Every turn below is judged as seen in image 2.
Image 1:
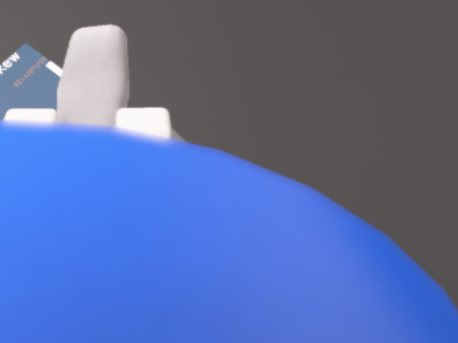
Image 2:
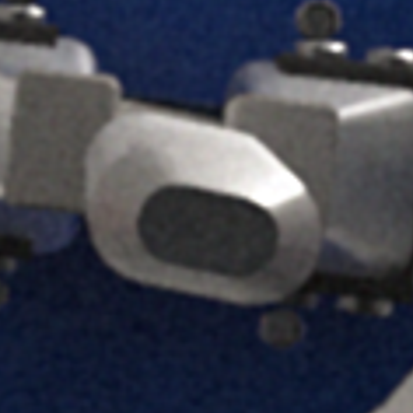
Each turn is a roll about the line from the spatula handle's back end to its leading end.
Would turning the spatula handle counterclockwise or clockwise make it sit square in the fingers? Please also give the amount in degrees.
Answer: Counterclockwise, 5.4°
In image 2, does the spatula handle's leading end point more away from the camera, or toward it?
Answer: Toward
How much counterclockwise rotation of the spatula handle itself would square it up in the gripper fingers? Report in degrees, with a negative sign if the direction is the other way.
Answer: +5.4
